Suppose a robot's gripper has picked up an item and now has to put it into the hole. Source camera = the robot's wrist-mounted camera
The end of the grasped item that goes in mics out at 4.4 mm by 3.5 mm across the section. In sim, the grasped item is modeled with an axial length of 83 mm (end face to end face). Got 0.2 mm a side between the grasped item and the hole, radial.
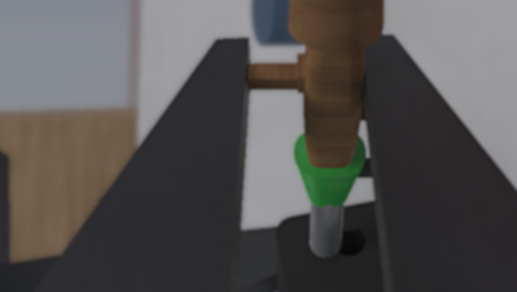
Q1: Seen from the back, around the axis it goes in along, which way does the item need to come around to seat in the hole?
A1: Counterclockwise
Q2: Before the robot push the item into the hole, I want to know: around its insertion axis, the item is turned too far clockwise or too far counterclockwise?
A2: Too far clockwise
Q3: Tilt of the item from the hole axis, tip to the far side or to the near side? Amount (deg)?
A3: far side, 2 degrees
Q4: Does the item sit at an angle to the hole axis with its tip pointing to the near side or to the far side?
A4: far side
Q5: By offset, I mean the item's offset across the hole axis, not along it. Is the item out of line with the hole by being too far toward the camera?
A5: Yes
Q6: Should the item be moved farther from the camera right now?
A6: Yes
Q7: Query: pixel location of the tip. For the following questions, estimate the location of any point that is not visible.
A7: (325, 243)
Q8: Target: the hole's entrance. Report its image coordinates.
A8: (348, 240)
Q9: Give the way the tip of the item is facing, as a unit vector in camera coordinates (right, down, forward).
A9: [0.00, 0.66, 0.75]
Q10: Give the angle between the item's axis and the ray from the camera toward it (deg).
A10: 25 degrees
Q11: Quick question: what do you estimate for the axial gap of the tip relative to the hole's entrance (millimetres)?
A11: 0.2 mm
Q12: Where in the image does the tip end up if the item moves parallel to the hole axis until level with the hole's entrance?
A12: (325, 244)
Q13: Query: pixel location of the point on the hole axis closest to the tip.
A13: (348, 239)
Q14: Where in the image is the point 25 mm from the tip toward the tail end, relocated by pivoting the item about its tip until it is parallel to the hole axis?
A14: (330, 145)
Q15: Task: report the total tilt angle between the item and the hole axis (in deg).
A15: 2 degrees
